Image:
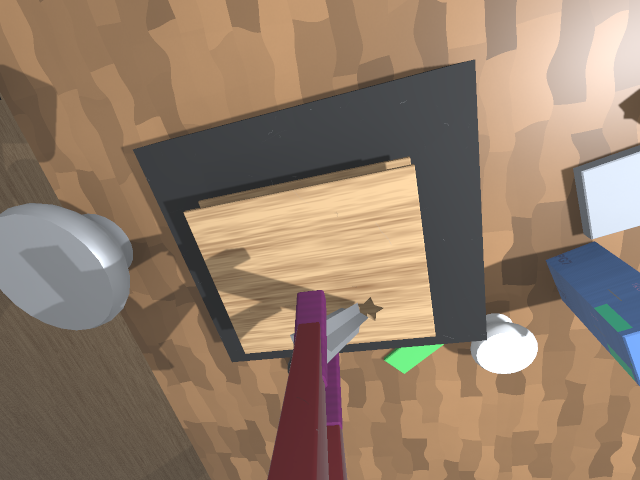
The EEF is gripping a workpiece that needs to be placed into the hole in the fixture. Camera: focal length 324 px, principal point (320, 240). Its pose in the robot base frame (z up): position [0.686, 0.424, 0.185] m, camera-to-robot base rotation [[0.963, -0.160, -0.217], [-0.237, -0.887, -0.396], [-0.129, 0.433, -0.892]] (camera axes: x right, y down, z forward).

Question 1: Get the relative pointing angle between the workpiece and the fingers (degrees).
48
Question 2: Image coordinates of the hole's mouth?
(368, 309)
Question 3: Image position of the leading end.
(353, 317)
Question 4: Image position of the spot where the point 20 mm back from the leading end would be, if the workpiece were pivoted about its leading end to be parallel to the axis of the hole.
(351, 347)
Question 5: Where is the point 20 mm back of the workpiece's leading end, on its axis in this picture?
(342, 325)
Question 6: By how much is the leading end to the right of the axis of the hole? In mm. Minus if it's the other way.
-7.0
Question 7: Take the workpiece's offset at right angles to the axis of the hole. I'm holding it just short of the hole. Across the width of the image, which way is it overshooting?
To the left.
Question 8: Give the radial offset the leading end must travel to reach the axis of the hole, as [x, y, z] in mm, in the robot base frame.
[7.2, 0.1, 0.0]
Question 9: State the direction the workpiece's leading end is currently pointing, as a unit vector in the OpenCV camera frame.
[0.33, 0.06, 0.94]
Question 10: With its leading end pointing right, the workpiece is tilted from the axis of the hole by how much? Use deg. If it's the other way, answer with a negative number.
+12
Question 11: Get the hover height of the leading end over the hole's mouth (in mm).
4.5
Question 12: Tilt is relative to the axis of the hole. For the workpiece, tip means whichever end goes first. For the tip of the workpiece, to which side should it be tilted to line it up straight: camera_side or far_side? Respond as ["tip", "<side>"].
["tip", "camera_side"]
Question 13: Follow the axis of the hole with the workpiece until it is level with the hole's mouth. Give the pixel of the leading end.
(353, 311)
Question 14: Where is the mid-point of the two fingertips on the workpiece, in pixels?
(320, 323)
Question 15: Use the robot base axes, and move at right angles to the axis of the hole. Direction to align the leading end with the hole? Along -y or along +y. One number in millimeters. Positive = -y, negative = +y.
-0.1
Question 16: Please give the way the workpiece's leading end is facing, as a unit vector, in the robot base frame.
[0.10, -0.50, -0.86]
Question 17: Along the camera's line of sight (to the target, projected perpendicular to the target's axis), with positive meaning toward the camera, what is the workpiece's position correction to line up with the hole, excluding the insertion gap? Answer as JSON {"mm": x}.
{"mm": 1.5}
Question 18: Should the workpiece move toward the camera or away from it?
toward
